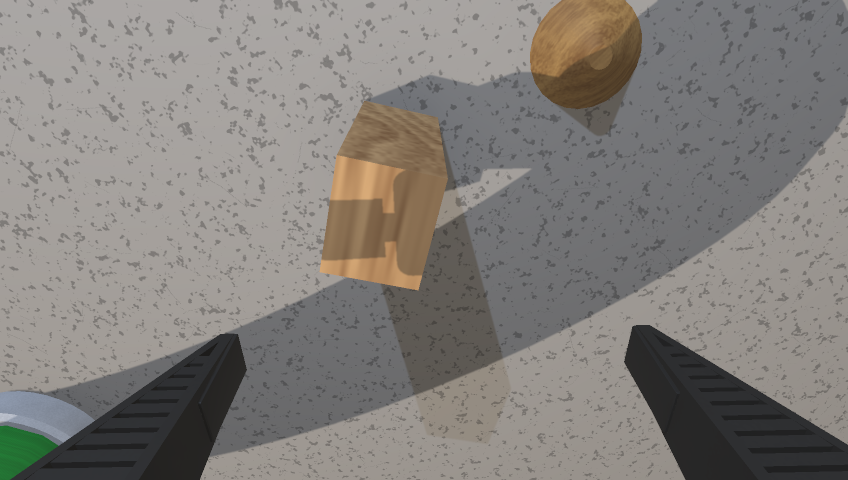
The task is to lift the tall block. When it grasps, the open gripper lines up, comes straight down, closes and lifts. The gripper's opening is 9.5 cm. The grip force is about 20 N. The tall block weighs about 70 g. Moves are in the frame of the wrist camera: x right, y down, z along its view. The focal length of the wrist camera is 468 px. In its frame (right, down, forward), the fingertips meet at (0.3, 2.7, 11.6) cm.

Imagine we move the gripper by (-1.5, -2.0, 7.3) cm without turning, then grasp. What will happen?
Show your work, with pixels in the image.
Open fingertips: (276, 259) and (511, 254)
Their height above the table: 5.3 cm
Way in: clear.
The fingers overlap it by 2.9 cm from their tips.
They only catch its edge, so the first finger pushes it aside.
Answer: A finger catches its edge, and pushes it aside.

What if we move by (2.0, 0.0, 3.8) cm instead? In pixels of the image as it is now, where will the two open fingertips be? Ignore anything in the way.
(348, 324) and (637, 318)

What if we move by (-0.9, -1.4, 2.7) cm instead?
(247, 284) and (558, 278)
